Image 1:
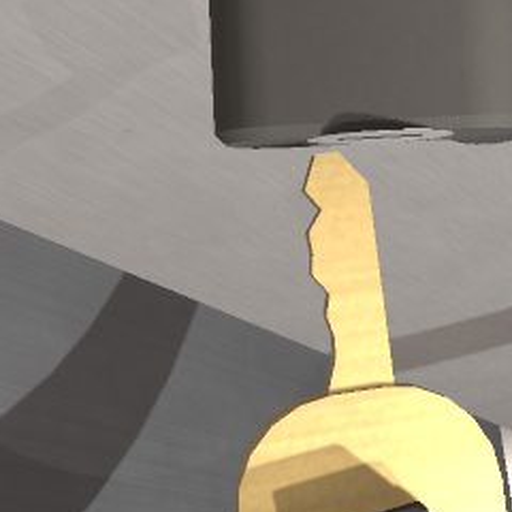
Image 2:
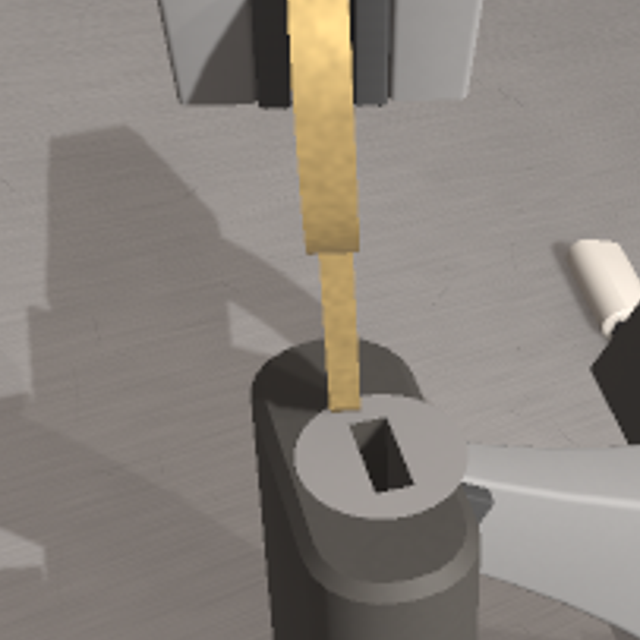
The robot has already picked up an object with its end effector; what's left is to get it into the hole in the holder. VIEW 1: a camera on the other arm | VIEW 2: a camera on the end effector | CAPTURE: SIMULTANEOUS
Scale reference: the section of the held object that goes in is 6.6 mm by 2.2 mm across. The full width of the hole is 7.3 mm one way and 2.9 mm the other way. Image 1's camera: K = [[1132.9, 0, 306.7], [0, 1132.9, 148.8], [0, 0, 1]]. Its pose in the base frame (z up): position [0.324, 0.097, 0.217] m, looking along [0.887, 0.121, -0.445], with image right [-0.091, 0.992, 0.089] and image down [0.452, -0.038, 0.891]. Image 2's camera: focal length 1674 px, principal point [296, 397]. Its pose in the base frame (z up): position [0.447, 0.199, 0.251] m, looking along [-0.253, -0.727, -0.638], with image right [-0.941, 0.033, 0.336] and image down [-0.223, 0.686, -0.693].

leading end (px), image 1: [324, 153]
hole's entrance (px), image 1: [379, 136]
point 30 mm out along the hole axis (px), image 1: [398, 492]
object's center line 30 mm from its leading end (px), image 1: [368, 498]
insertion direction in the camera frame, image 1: [-0.05, -1.00, 0.07]
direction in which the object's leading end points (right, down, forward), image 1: [-0.13, -0.99, 0.05]
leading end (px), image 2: [345, 402]
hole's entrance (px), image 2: [381, 454]
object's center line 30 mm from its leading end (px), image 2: [325, 72]
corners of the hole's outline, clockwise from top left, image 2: [348, 424], [386, 416], [414, 485], [375, 494]
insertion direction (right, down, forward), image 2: [0.05, 0.73, 0.69]
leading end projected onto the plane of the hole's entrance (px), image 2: [346, 412]
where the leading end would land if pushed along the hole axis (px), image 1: [323, 141]
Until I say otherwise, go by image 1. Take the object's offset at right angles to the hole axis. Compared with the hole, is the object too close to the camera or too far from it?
Too far
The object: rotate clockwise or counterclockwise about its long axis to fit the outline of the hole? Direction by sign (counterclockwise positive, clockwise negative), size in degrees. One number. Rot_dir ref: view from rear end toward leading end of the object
+13.7
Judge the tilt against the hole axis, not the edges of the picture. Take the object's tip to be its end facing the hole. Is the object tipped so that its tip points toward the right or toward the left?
Its tip points toward the left.
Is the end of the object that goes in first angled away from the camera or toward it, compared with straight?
toward
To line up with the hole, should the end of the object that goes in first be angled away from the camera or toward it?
away
